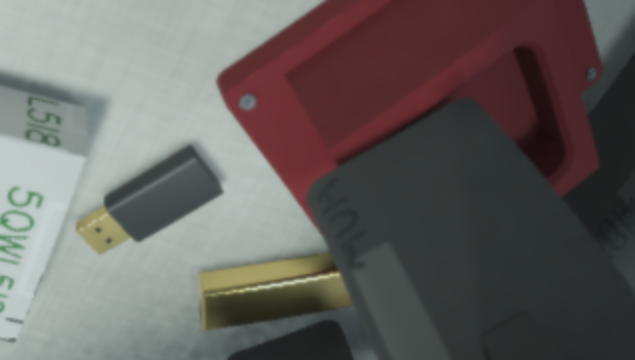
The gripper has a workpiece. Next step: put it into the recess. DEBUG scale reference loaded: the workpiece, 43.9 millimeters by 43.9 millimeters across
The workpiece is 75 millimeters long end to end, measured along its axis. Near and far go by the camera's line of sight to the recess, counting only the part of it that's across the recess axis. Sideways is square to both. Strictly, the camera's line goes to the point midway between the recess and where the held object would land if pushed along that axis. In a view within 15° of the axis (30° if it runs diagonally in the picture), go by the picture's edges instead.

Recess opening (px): (484, 160)
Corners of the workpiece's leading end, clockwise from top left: (301, 187), (472, 90), (499, 211), (354, 293)
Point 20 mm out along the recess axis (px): (525, 211)

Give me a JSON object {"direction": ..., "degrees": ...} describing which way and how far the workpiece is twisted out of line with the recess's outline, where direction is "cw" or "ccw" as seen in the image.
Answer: {"direction": "cw", "degrees": 6}

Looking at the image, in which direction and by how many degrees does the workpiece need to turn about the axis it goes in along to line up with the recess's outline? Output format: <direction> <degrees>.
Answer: counterclockwise 6

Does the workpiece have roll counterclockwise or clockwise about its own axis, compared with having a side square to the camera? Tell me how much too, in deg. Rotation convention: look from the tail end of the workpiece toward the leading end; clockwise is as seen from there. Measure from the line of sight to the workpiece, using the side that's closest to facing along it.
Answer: Clockwise, 9 degrees

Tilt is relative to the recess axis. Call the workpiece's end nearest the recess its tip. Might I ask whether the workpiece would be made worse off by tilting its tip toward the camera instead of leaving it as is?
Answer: Yes
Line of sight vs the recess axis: 48 degrees
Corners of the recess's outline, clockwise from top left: (373, 153), (533, 38), (572, 165), (434, 263)
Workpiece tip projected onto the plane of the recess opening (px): (409, 197)
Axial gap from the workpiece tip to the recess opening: 0.13 cm
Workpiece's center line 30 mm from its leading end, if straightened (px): (466, 290)
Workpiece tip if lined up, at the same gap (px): (486, 163)
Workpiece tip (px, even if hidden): (411, 201)

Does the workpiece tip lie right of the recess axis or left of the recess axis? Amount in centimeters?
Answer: Left, 1.95 cm

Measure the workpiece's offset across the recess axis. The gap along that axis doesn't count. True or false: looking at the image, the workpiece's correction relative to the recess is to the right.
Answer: True
